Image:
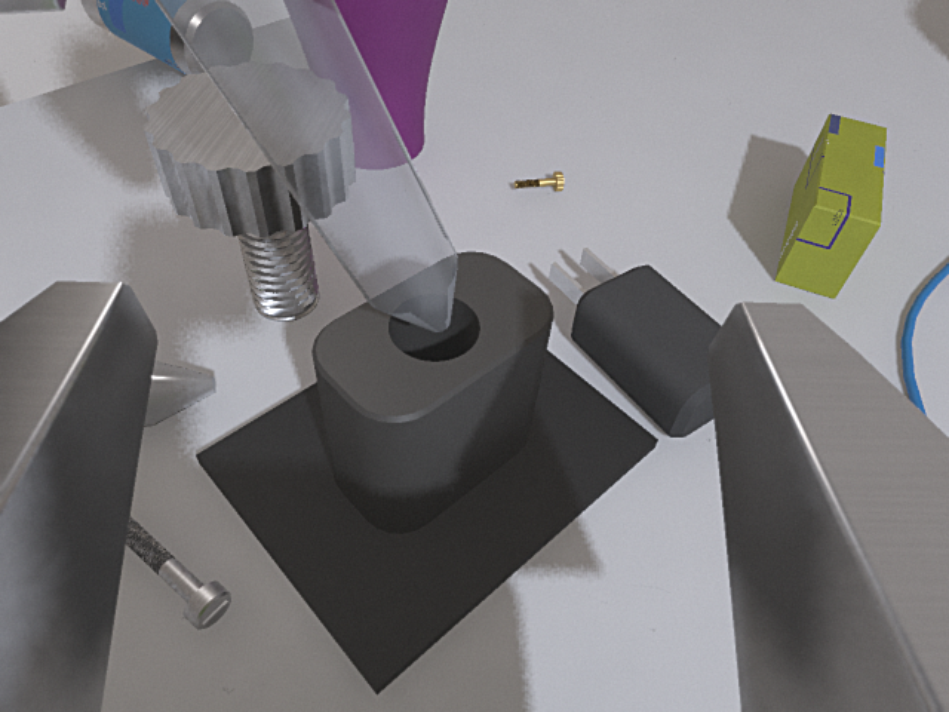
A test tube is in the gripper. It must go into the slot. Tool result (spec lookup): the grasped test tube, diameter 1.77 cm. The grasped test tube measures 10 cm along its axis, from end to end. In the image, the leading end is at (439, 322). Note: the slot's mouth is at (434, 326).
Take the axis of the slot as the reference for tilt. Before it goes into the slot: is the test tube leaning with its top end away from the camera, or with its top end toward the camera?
toward
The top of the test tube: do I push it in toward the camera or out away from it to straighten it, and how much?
Out away from the camera, 7.4 degrees
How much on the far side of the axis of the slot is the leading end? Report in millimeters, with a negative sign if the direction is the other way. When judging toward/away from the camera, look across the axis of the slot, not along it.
-7
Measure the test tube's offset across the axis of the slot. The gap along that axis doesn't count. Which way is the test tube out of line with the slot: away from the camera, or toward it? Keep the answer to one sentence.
It is out of line toward the camera.
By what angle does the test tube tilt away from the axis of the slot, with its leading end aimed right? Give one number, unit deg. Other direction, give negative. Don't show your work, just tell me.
20.2
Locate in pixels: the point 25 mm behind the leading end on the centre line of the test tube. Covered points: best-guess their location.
(389, 237)
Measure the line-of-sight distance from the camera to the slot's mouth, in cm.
14.9 cm
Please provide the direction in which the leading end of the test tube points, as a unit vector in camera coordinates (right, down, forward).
[0.29, 0.52, 0.81]
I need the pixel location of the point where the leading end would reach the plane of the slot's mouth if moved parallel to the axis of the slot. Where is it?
(438, 353)
